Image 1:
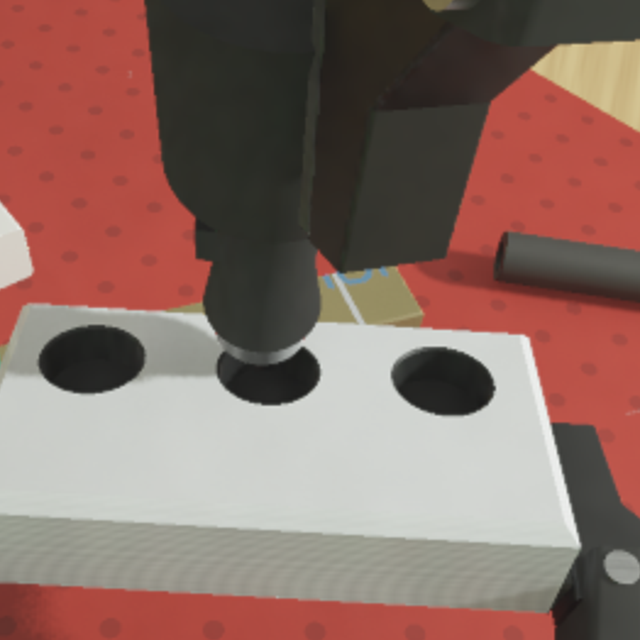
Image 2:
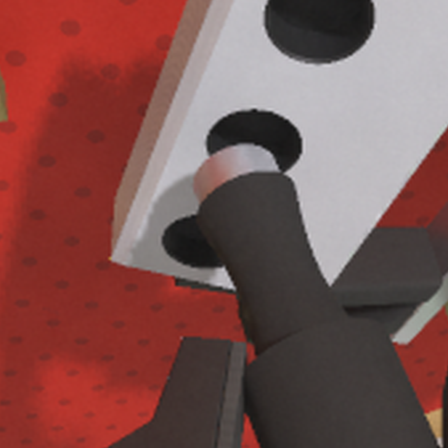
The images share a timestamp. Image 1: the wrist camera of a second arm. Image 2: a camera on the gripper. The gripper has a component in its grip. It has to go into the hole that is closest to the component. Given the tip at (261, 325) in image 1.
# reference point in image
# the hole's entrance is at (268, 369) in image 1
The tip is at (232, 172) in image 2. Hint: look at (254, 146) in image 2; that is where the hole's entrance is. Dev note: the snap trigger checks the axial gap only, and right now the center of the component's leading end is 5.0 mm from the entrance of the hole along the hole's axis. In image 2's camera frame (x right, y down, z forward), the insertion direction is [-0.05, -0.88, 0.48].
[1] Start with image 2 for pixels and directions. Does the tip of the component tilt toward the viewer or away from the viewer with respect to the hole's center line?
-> toward

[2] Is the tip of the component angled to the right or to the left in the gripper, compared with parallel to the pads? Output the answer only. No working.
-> left

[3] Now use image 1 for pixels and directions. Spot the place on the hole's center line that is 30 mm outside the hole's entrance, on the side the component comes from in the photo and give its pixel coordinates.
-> (279, 162)

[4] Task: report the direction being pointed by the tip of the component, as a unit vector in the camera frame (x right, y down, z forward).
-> [-0.06, 0.38, 0.92]

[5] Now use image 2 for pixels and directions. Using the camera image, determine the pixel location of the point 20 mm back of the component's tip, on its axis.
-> (281, 287)

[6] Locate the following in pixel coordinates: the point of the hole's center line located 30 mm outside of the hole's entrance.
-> (257, 314)

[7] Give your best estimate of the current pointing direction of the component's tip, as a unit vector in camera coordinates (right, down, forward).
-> [-0.37, -0.87, 0.32]

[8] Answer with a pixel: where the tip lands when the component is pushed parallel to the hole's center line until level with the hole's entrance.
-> (232, 147)

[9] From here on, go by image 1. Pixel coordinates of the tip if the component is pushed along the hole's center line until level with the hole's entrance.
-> (259, 354)

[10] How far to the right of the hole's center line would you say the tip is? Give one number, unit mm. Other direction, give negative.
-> -1.3
